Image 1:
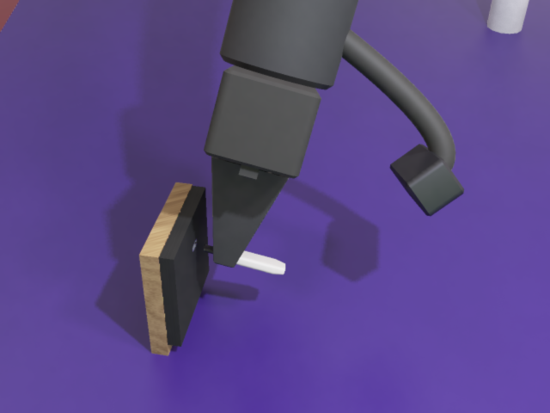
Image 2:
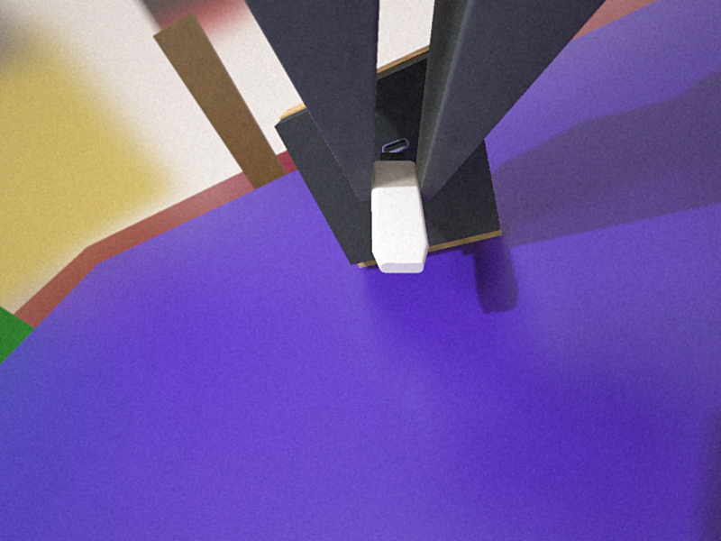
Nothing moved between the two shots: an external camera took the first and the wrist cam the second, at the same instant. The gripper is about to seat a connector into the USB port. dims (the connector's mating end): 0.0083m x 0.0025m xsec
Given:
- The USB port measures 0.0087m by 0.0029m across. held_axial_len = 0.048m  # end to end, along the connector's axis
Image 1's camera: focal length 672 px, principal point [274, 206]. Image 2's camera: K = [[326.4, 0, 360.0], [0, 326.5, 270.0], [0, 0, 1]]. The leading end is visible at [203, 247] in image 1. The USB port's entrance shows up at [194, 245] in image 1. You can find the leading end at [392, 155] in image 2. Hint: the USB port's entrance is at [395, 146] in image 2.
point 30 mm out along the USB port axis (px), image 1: [245, 251]
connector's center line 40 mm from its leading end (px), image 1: [270, 265]
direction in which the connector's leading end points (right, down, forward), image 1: [-0.96, -0.26, -0.05]
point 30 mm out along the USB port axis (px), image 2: [388, 187]
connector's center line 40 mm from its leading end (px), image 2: [399, 243]
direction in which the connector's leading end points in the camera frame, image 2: [0.01, -0.79, 0.61]
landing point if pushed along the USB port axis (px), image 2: [393, 148]
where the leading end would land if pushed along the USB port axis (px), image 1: [194, 246]
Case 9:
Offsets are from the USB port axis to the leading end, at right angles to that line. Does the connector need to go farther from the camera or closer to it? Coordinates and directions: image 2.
Closer to the camera, by 0.8 mm.
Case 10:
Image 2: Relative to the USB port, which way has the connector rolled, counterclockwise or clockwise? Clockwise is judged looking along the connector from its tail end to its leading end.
clockwise
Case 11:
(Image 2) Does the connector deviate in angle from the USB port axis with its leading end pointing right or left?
left
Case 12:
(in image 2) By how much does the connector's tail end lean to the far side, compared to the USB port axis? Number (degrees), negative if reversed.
10
